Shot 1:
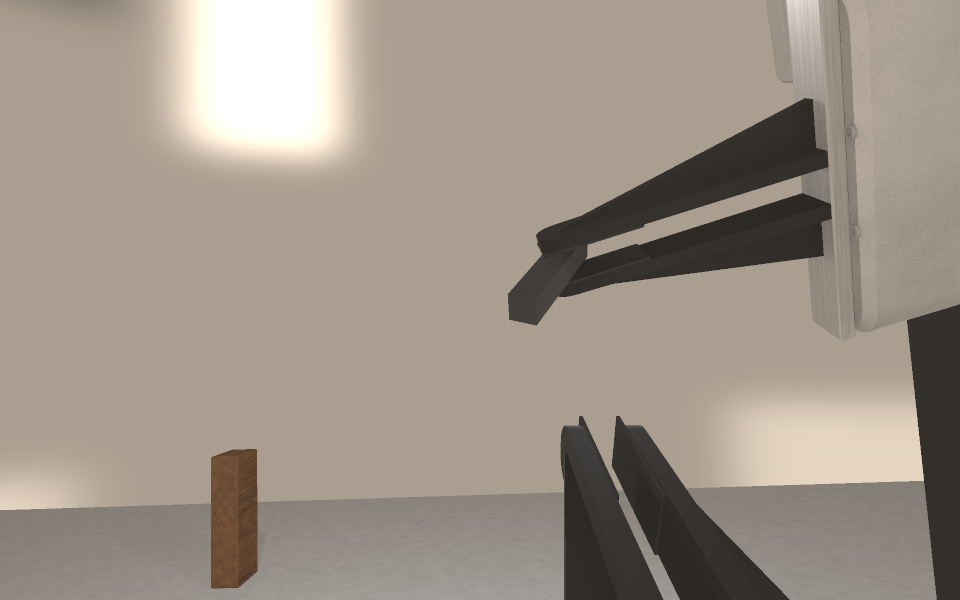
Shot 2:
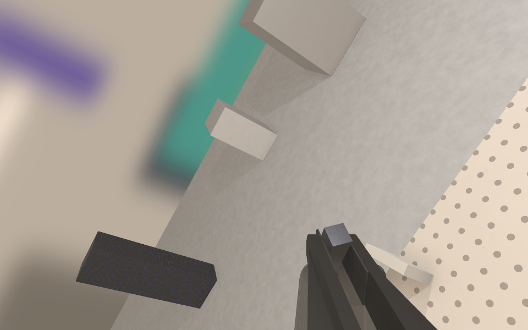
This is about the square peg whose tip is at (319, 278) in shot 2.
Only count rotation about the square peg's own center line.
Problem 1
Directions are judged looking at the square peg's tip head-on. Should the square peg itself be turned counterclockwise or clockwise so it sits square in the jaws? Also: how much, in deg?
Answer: Counterclockwise, 15 degrees
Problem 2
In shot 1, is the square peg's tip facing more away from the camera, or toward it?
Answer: Toward
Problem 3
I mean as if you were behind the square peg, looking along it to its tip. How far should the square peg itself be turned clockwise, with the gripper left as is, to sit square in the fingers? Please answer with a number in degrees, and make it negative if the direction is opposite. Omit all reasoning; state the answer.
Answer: +15
